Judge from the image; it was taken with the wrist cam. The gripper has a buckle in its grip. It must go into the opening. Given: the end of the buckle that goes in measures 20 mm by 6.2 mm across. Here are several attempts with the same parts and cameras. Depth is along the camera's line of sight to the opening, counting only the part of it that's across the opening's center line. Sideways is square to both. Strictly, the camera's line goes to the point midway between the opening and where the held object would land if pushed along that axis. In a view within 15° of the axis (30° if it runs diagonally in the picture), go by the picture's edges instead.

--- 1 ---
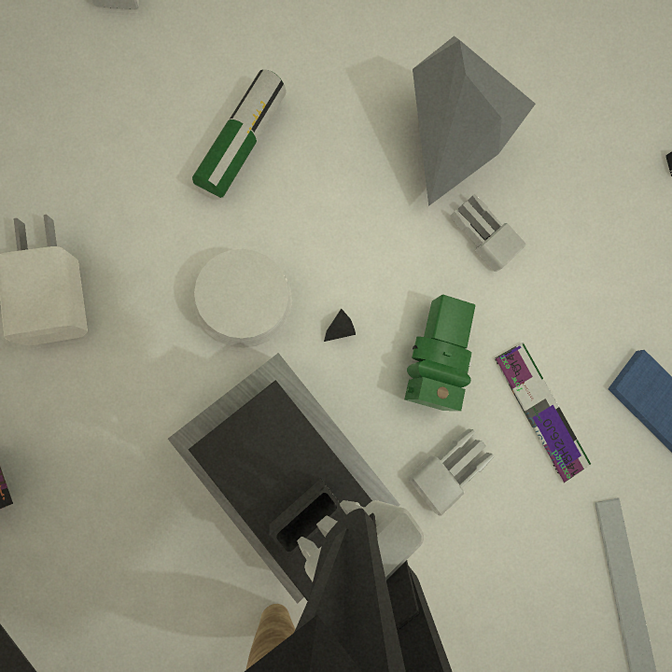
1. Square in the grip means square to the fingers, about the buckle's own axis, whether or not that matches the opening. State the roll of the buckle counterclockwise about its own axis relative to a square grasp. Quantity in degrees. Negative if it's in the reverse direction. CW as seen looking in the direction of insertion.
-4
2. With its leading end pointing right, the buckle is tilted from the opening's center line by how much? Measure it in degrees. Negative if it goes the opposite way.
-8
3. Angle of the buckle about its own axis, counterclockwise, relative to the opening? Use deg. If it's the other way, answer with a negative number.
-4
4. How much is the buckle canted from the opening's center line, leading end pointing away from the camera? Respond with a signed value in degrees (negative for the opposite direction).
4
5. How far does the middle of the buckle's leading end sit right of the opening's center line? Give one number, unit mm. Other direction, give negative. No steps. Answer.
4.9
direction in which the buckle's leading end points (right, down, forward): [-0.25, 0.27, 0.93]

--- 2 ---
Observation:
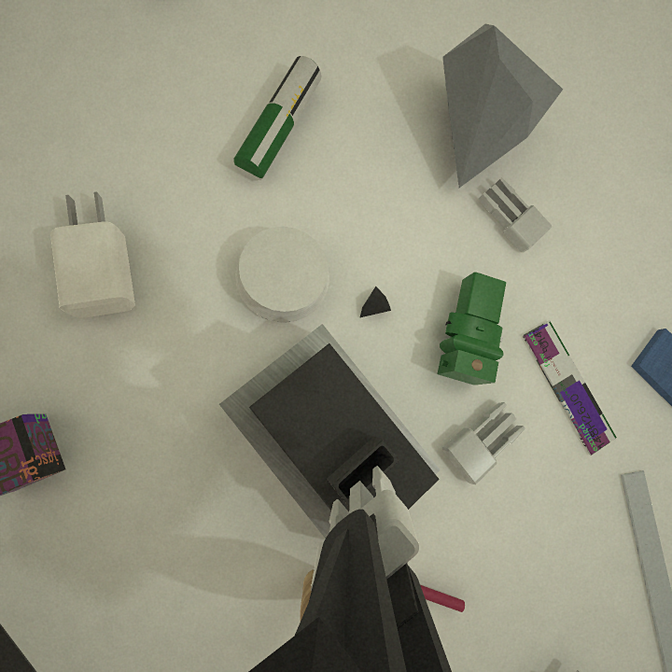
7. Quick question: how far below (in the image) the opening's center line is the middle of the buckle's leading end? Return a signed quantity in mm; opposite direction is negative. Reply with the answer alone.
3.5
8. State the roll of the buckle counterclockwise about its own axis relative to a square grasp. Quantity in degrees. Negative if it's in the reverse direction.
2
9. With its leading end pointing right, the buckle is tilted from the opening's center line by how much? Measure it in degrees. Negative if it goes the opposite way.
12
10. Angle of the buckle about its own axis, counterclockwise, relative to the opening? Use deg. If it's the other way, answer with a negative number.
2
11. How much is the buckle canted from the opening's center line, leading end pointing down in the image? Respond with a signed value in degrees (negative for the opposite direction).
-10
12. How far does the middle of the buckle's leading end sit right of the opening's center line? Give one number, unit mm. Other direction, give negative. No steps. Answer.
-5.0
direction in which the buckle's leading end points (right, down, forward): [0.05, 0.00, 1.00]

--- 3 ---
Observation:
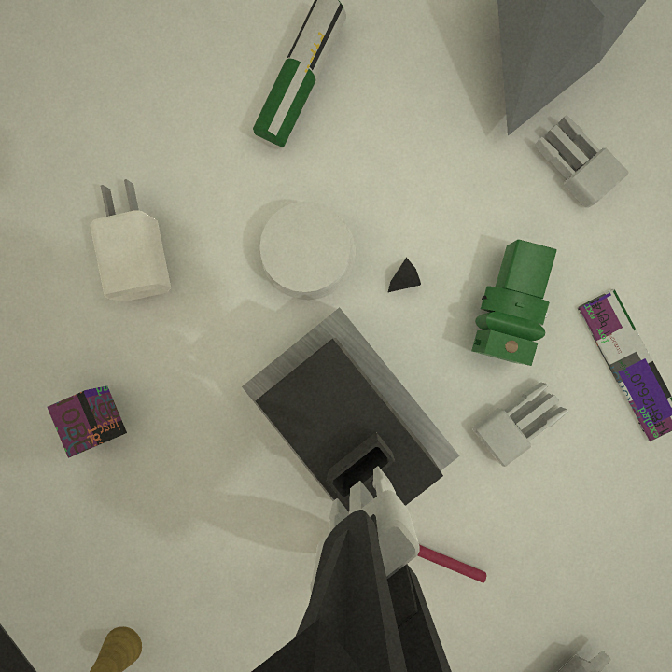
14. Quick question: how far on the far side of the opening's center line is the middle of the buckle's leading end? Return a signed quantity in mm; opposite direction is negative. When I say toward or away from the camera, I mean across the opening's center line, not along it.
0.0
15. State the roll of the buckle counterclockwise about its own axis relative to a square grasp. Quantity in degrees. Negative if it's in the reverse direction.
0
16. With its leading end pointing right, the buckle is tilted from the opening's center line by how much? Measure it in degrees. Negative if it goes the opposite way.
0
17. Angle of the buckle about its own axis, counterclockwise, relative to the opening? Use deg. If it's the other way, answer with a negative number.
0
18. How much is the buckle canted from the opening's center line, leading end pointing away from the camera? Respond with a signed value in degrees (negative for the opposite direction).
0
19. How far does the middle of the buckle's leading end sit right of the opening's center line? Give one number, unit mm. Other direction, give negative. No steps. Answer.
0.0
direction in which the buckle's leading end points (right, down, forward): [0.05, 0.00, 1.00]

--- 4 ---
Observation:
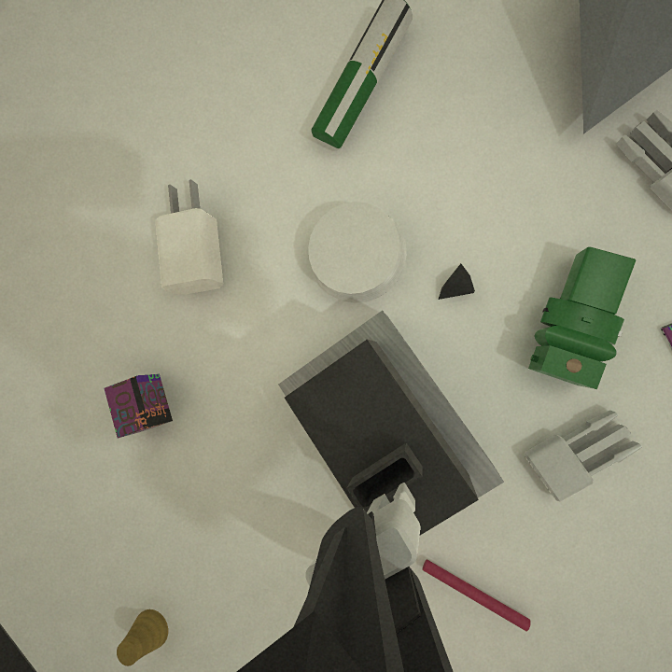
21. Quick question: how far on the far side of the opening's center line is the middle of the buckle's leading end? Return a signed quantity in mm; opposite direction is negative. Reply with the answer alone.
3.6
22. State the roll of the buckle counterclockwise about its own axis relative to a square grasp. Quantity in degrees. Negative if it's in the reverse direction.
-6
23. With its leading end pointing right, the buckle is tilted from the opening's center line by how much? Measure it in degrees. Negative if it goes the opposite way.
3
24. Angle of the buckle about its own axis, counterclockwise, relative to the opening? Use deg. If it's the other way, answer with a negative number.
-2
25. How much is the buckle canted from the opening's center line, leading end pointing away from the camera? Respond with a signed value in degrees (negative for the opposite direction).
3
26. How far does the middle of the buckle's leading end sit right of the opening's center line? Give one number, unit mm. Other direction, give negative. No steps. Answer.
2.3
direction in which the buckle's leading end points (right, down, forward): [0.24, 0.10, 0.97]

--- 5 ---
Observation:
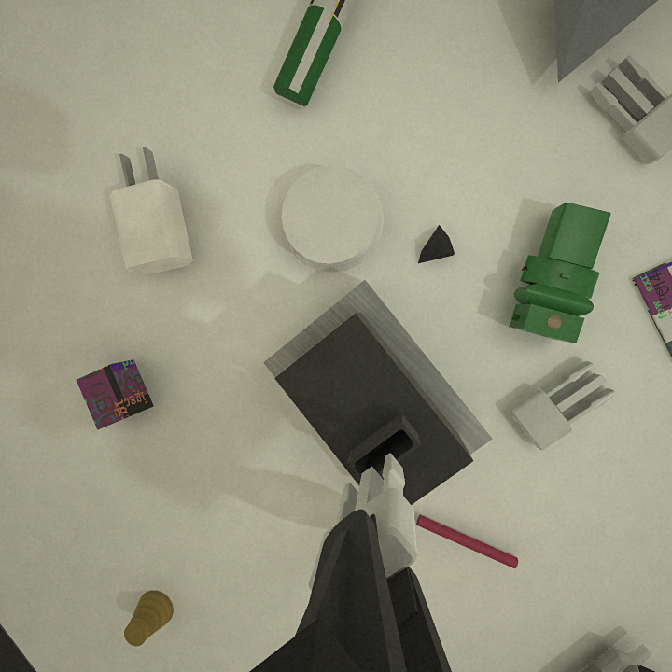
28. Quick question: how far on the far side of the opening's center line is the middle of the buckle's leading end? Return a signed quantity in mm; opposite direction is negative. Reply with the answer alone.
3.0
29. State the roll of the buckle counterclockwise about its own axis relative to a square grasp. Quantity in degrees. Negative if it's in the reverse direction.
0
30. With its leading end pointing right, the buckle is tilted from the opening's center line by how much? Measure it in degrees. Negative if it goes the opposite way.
1
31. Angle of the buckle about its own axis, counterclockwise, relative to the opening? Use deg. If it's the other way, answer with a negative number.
0
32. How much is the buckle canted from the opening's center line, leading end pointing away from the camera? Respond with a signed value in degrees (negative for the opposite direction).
-4
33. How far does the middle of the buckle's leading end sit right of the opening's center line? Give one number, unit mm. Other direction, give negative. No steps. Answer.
-2.7
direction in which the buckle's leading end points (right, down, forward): [0.15, -0.13, 0.98]

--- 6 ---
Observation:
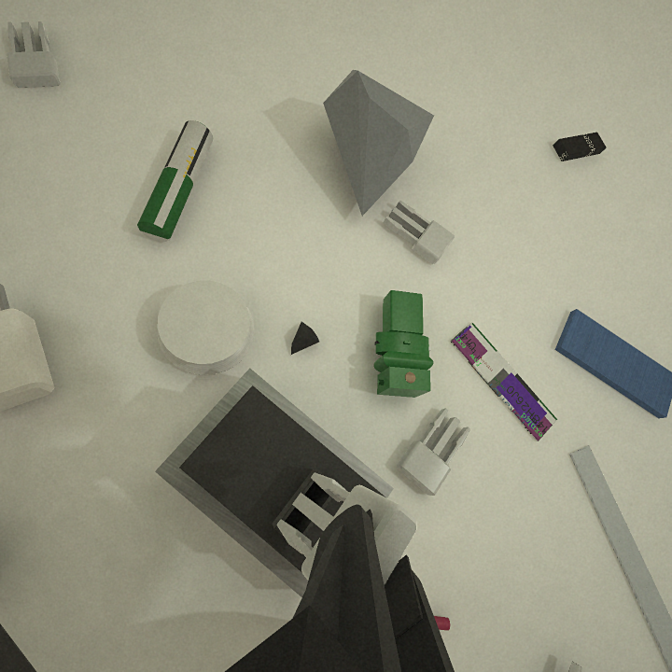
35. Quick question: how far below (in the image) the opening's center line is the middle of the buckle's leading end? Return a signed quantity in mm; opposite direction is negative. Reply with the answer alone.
-2.7
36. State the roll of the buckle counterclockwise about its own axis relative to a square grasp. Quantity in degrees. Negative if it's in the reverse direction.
12
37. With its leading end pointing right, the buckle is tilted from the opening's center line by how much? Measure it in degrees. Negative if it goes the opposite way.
-15
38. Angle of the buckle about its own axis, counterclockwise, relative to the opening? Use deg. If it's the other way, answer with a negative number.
1
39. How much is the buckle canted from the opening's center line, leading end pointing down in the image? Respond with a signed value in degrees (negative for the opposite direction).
-11
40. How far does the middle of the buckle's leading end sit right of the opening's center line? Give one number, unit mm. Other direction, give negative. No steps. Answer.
-4.0
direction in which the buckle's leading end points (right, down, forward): [-0.44, 0.07, 0.90]

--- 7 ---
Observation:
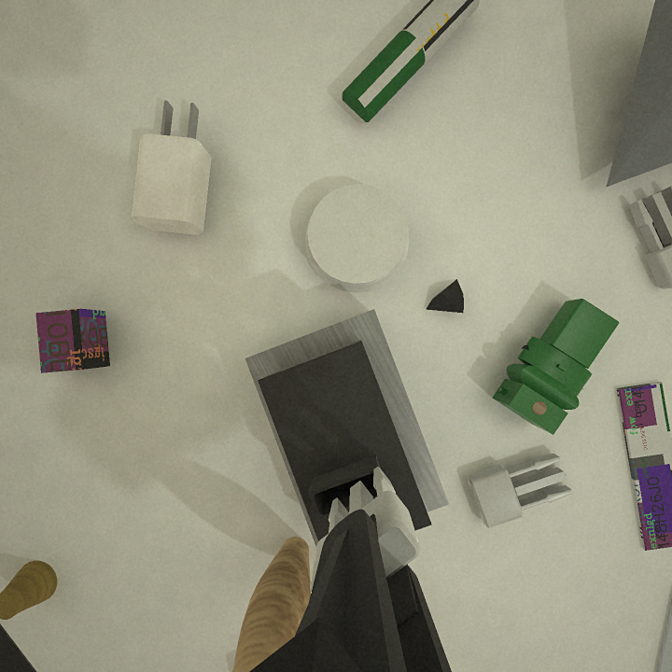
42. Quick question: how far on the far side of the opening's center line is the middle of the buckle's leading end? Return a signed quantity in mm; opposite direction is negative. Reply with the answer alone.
-1.7
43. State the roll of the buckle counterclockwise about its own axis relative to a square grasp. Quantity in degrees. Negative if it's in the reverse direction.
-1
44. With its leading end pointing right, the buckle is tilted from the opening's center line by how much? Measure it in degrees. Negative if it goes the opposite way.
0
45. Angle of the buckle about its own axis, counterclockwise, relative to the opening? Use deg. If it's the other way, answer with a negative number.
17
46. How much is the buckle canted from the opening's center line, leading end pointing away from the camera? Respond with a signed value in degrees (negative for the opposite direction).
0
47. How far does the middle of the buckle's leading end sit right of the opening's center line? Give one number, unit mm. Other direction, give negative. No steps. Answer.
4.1
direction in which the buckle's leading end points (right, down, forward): [0.05, 0.00, 1.00]

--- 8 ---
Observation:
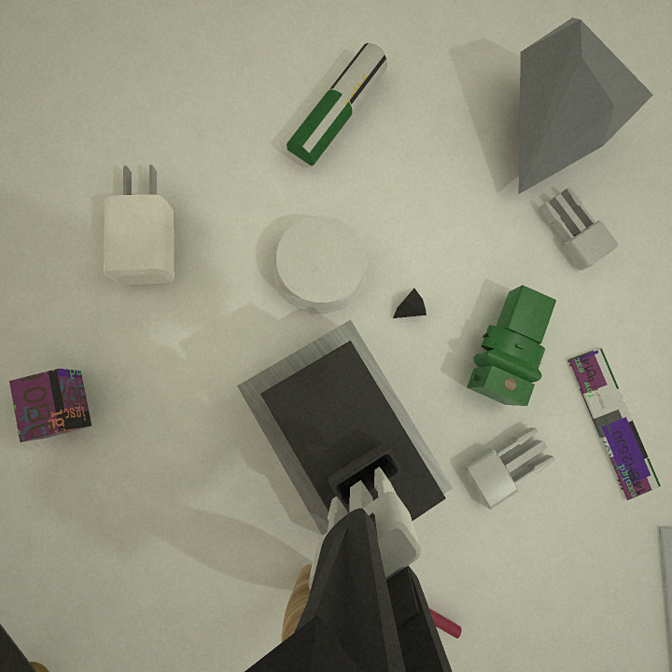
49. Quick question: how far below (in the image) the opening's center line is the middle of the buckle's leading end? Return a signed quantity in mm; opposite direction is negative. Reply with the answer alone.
1.8
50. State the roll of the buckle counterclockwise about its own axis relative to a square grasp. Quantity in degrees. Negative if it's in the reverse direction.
-4
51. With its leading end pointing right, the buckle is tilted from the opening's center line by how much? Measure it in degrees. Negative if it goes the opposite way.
7
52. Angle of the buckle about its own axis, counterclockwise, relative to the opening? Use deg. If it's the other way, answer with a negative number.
4
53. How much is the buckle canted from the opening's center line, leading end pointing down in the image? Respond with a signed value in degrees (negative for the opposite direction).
-8
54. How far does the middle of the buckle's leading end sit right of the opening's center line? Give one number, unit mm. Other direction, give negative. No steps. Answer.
-3.3
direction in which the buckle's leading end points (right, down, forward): [0.05, 0.00, 1.00]
